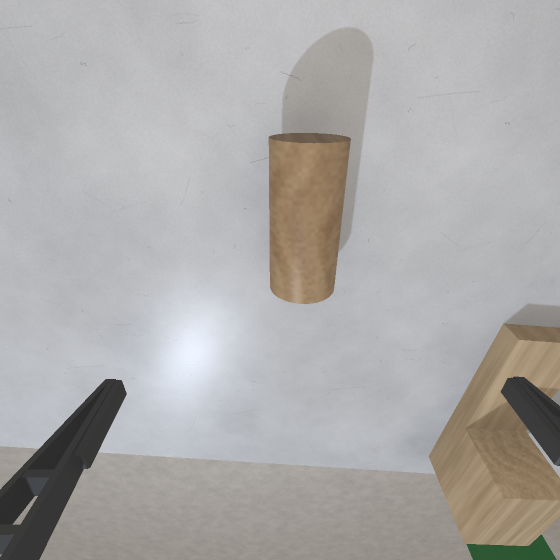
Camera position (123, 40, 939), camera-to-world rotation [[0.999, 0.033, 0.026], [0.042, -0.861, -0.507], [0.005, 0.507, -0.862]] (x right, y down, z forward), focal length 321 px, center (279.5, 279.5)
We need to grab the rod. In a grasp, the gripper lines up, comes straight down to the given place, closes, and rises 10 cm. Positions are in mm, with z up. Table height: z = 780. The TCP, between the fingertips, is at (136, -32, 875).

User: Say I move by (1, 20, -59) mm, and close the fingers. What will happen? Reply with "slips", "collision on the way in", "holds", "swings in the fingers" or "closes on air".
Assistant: closes on air
